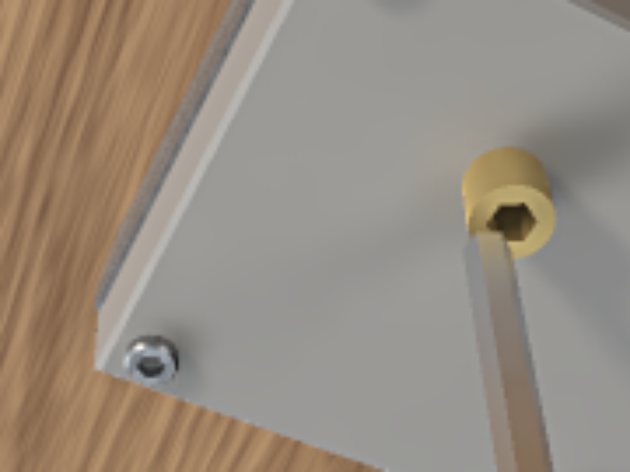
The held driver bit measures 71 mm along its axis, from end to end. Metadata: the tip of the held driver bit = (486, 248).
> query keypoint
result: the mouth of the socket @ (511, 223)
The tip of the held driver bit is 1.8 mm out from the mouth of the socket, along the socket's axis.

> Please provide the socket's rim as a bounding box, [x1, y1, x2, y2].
[487, 203, 536, 242]
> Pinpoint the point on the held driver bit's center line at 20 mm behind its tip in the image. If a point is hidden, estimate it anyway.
(507, 364)
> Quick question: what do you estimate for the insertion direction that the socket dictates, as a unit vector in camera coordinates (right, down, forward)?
[-0.06, -0.73, 0.68]
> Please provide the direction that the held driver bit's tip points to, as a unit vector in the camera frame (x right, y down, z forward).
[-0.06, -0.73, 0.68]
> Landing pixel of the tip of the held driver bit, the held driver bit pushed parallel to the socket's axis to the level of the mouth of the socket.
(485, 239)
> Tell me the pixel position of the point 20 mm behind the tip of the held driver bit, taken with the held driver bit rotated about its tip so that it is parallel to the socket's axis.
(507, 364)
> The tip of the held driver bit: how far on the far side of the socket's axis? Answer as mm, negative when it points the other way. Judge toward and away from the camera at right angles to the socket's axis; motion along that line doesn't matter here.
+1
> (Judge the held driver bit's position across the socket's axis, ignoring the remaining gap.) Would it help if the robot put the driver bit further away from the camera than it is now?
No
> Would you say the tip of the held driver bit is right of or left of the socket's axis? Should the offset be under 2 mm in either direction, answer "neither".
left
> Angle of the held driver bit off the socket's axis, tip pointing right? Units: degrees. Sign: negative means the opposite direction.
0
